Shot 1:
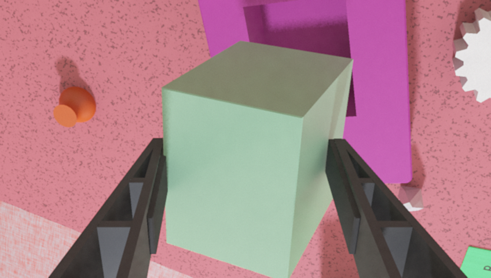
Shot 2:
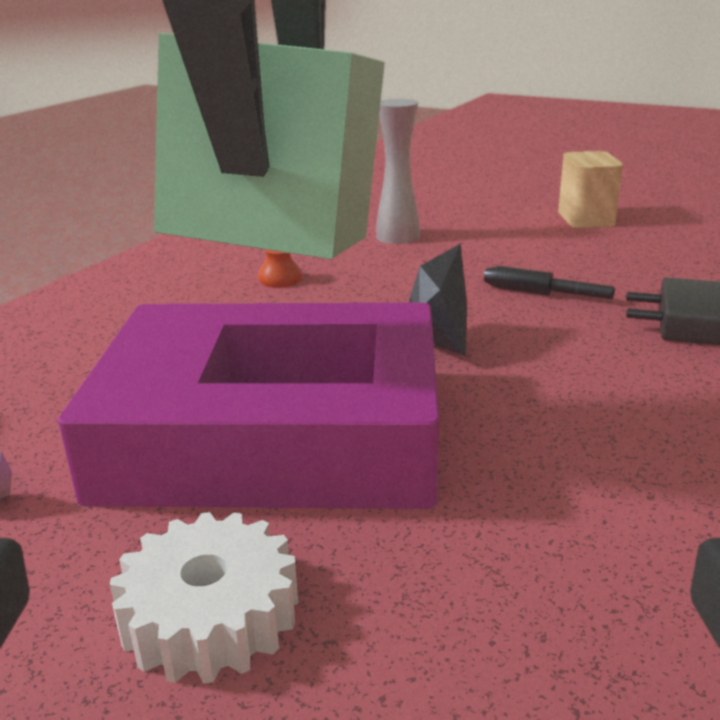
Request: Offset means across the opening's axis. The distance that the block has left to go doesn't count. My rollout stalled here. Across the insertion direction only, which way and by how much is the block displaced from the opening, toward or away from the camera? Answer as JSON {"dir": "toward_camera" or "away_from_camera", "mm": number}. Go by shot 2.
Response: {"dir": "away_from_camera", "mm": 0.8}

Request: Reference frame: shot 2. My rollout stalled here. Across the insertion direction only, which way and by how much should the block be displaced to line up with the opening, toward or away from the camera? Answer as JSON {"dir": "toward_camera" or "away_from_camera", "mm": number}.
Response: {"dir": "toward_camera", "mm": 0.8}

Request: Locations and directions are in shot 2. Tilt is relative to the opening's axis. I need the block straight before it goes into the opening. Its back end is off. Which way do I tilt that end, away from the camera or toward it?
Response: Toward the camera.

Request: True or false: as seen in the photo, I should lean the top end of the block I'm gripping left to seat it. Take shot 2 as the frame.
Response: True

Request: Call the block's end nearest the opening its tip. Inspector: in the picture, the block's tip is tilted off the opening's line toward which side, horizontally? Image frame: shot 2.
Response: Left

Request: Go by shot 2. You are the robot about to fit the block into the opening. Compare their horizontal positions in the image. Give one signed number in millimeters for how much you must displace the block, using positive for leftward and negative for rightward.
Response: -5.8 mm

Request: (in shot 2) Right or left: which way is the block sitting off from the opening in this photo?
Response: left

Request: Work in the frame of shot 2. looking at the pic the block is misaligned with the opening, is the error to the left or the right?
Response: to the left
